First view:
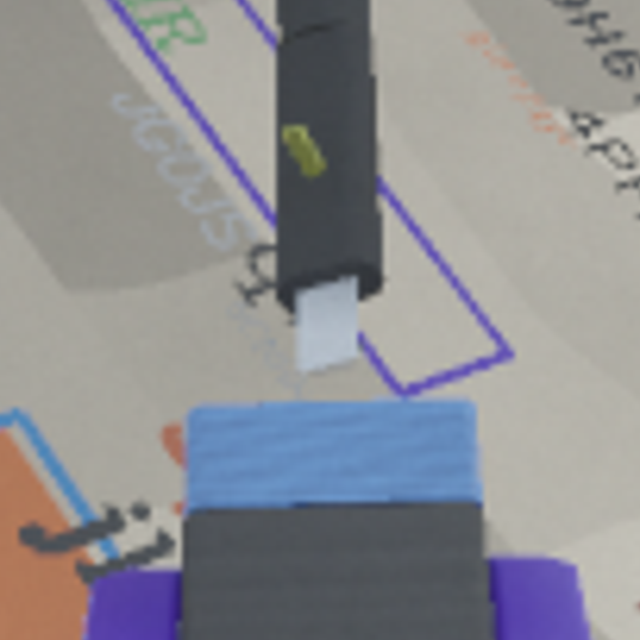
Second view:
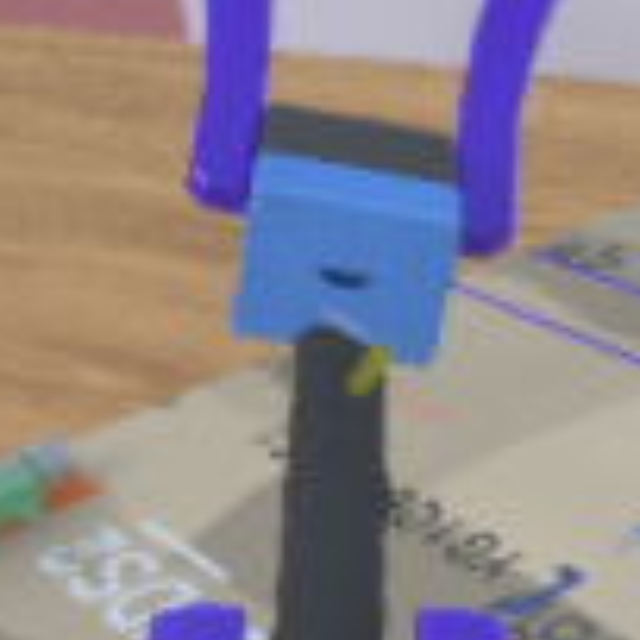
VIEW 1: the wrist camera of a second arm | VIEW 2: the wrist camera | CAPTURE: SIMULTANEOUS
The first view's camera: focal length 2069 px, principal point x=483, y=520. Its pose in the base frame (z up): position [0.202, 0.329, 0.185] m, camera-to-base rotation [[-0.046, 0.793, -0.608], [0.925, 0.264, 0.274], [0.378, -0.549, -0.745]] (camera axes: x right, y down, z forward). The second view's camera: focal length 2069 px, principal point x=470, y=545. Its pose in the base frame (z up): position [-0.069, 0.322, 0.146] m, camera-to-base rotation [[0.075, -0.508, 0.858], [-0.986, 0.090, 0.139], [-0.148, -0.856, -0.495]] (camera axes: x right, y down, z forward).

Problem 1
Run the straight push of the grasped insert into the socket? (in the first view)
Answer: No. Roll the grasped insert 21 deg counterclockwise, as seen from its rear end. Then guide it straight in.
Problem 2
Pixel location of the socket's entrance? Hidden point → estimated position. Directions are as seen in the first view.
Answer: x=334, y=466
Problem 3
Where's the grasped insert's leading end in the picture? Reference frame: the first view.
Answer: x=332, y=368
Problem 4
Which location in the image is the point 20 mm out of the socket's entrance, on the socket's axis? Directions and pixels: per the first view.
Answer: x=328, y=261
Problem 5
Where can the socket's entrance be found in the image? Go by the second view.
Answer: x=344, y=279
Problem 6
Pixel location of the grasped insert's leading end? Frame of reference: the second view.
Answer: x=342, y=320
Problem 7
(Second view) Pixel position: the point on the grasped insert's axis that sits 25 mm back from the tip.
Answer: x=337, y=450
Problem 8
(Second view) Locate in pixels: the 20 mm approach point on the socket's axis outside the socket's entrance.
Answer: x=341, y=373
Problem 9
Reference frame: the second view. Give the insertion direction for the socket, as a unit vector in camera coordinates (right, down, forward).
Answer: [-0.04, -0.51, 0.86]
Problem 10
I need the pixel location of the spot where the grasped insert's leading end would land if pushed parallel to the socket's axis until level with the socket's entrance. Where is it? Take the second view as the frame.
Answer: x=344, y=279
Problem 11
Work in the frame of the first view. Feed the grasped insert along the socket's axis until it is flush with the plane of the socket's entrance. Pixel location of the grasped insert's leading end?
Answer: x=334, y=466
